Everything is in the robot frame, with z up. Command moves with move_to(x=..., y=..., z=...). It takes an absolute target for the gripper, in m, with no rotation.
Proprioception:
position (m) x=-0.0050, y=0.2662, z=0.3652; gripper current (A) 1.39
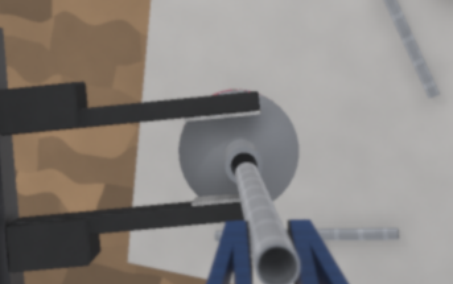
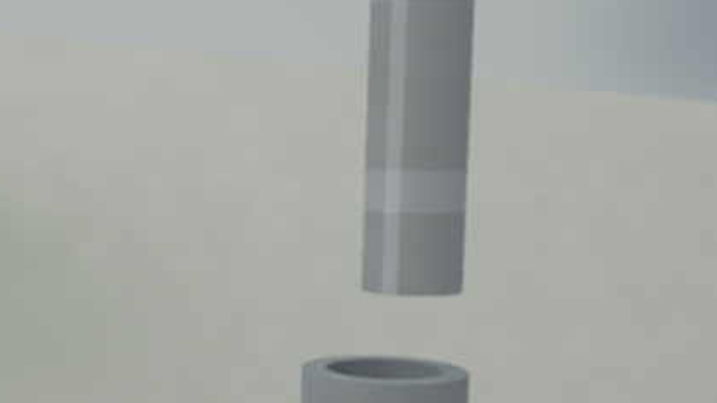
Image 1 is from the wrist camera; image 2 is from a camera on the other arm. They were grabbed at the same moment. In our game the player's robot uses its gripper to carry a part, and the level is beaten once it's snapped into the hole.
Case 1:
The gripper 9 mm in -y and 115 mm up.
move_to(x=-0.0050, y=0.2572, z=0.4802)
